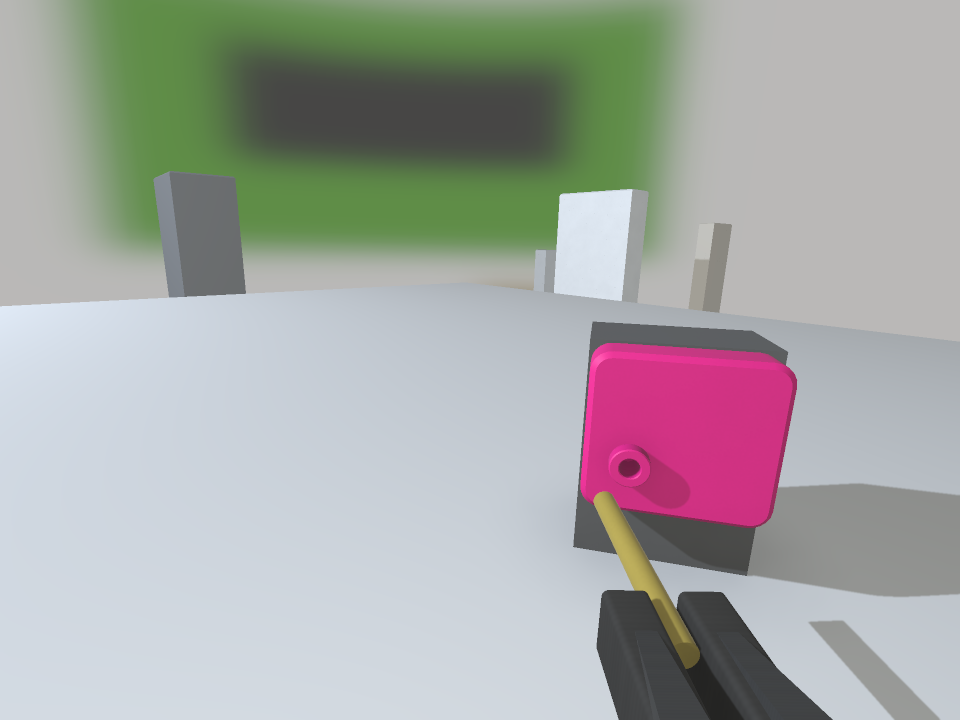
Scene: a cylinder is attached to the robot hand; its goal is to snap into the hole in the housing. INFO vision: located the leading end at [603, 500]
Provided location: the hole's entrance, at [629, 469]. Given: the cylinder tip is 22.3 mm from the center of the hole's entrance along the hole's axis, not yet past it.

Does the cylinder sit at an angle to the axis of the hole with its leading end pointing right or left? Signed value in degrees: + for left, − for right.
15

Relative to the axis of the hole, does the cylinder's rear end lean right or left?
Right

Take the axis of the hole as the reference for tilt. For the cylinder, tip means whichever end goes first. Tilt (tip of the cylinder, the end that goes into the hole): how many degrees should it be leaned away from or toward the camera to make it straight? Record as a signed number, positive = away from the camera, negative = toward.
2°

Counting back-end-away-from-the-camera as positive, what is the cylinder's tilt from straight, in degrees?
2 degrees

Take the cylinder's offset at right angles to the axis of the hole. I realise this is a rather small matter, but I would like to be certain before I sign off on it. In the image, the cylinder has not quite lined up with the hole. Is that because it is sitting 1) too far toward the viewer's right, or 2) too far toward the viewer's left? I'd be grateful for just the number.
2

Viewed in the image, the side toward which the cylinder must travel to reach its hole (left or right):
Right

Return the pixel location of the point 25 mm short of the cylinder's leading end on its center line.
[632, 555]

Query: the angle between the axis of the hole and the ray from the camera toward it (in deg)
25

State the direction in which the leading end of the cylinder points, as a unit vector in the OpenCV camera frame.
[0.00, -0.25, 0.97]

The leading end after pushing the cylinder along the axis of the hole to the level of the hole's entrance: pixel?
[603, 466]

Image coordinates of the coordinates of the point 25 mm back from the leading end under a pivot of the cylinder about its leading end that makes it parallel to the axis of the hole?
[604, 553]
